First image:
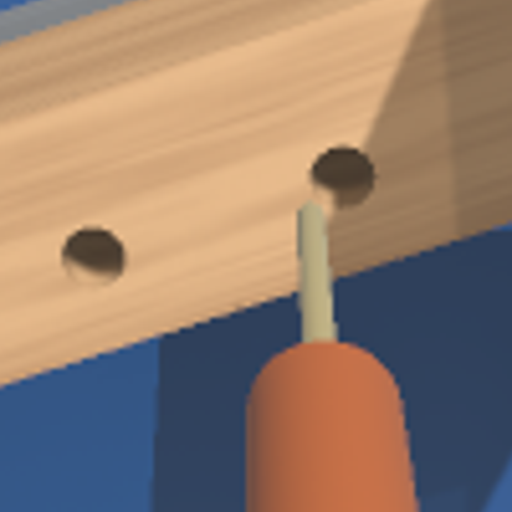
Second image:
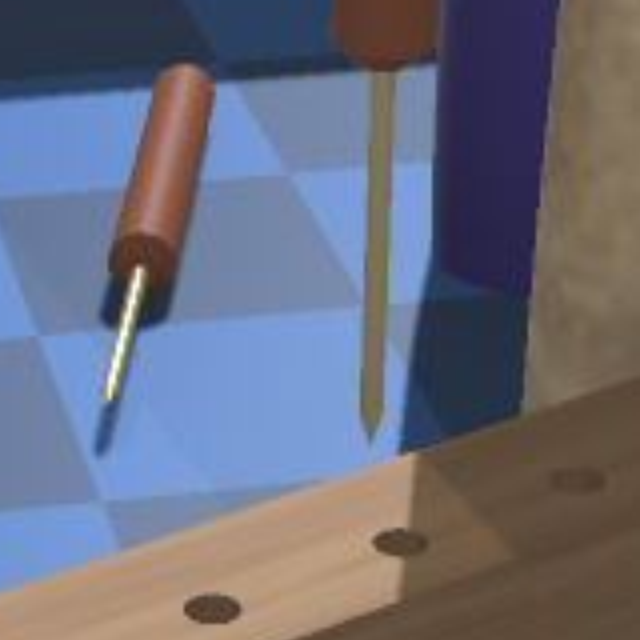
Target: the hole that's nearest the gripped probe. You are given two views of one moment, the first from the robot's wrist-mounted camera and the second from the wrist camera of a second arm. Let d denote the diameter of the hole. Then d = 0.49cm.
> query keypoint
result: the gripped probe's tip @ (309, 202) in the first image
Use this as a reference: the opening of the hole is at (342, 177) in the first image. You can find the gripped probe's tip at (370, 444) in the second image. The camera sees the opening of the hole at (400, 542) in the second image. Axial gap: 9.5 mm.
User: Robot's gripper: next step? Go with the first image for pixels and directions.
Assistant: Move the gripped probe 2.6 mm to the right and 1.4 mm further from the camera. Then guide it straight in.
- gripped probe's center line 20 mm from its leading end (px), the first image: (316, 303)
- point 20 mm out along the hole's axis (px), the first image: (353, 268)
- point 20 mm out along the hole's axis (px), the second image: (409, 337)
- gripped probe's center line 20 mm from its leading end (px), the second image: (377, 232)
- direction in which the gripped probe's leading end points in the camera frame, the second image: [0.03, 0.90, 0.44]
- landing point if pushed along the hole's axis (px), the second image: (366, 540)
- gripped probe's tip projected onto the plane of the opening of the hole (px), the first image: (306, 162)
